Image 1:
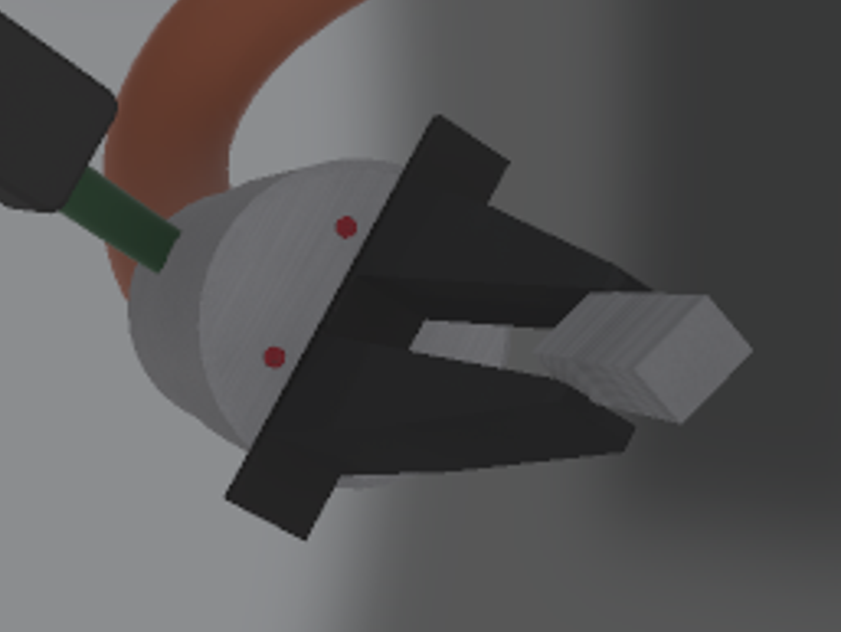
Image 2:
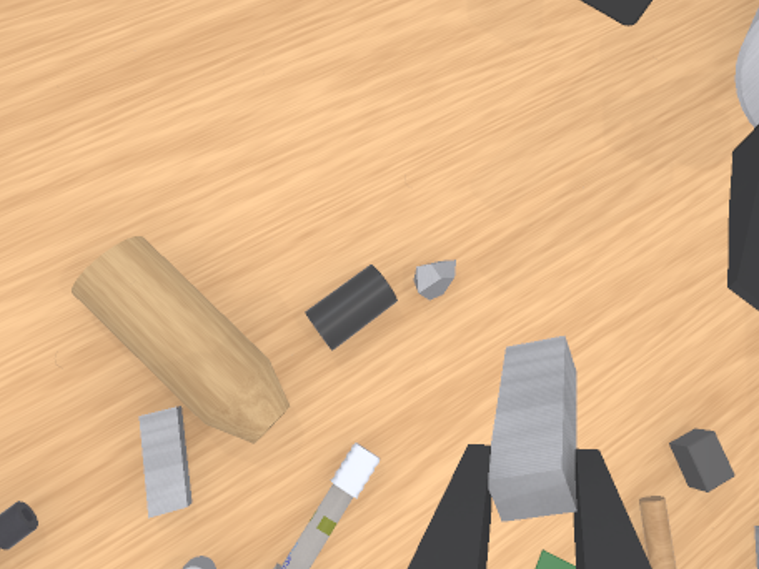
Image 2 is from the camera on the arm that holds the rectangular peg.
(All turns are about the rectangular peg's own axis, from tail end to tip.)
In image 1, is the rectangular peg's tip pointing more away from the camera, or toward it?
Toward
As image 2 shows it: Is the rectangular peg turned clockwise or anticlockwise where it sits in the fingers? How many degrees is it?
Anticlockwise, 17°
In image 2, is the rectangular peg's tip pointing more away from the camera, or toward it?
Away
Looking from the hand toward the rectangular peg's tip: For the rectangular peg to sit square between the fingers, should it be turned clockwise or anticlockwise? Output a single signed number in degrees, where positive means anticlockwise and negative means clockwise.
-17
